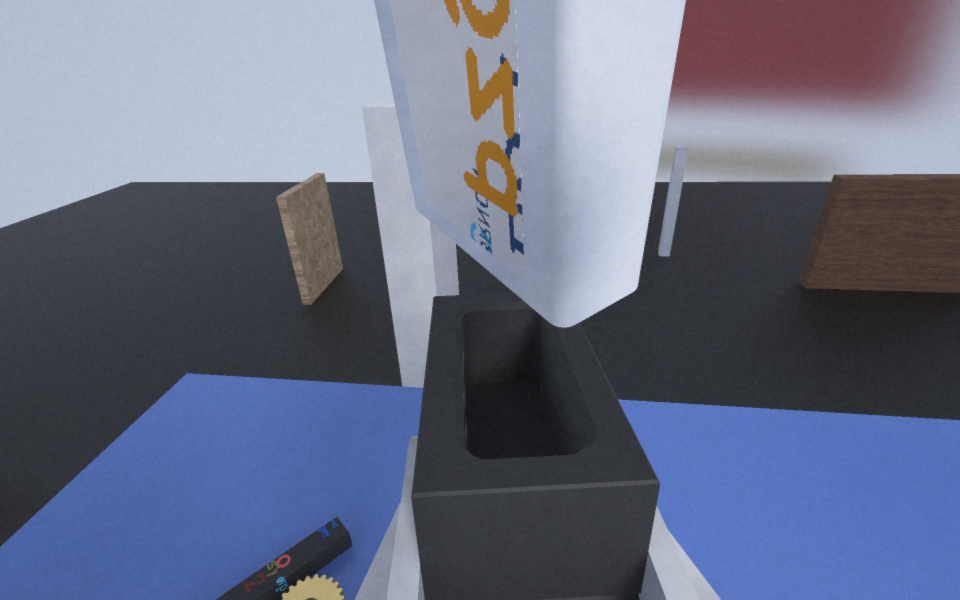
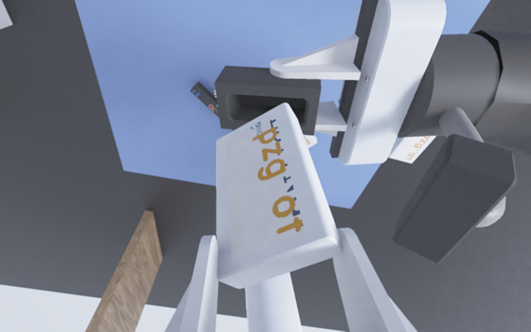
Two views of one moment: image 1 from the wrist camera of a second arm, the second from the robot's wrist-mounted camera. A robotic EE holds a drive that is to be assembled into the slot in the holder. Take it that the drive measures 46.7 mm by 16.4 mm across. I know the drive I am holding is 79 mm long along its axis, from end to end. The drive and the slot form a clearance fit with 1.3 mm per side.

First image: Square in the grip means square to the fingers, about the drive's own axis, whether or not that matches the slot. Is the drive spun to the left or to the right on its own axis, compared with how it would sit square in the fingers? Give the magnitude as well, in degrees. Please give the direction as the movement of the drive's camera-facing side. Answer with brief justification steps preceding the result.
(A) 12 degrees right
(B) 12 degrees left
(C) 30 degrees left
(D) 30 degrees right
Across its tip, its midline runs from [476, 259] to [542, 228]
Square in the fingers, that would run from [470, 247] to [551, 239]
So it's rolled about 30° to the right
So: D
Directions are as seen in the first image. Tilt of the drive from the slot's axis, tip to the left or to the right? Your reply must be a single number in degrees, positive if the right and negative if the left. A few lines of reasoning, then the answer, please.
Tip at [510, 243]
30 mm back along its center line: [500, 62]
If it were straight, that would be at [509, 55]
The difference has a component of 8.3 px to the left
At about 6.9 px/mm, that's 8.3 / 6.9 = 1.2 mm
Its rear end leans asin(1.2 / 30) = 2° that way, so its tip points to the right
So: +2
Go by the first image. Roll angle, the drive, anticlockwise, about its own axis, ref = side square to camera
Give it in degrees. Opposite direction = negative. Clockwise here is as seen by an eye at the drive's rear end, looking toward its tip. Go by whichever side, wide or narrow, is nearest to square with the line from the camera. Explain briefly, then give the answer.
Across its tip, its midline runs from [476, 259] to [542, 228]
Square to the camera, that would run from [470, 246] to [551, 240]
So it's rolled about 34° anticlockwise
So: +34
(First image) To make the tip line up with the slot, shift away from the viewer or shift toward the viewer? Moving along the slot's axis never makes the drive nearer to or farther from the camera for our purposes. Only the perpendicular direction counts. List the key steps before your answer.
The first image: tip at [510, 243], slot at [511, 359]
The second image: tip at [256, 130], slot at [266, 110]
Let g be the gap along the axis, d the offset away from the first image's camera, and s the offset to the right in the first image
s ≈ 0.0 mm
In the first image it looks 20.7 mm out along the axis: 0.84 g + 0.54 d = 20.7
In the second image it looks -2.9 mm across the axis (right is positive): -0.99 d - 0.11 s = -2.9
Solving: g = 22.8 mm, d = 2.9 mm
So: toward
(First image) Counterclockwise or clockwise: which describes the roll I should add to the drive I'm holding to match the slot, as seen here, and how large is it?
Clockwise, 30°.
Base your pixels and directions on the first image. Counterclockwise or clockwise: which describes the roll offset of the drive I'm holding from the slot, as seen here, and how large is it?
Counterclockwise, 30°.
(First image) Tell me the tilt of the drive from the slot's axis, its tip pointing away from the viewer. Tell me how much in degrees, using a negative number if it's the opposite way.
+16
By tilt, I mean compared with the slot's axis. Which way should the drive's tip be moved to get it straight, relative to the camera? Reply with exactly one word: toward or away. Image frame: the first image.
toward
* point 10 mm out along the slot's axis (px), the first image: [511, 313]
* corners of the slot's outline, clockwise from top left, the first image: [461, 306], [539, 302], [593, 446], [464, 453]
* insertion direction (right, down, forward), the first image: [0.04, 0.90, 0.43]
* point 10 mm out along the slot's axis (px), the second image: [264, 119]
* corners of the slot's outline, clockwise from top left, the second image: [227, 94], [307, 99], [304, 126], [229, 120]
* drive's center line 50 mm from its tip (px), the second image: [268, 202]
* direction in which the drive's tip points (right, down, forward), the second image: [-0.13, -0.72, 0.68]
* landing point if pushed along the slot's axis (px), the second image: [261, 110]
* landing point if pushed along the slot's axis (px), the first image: [511, 351]
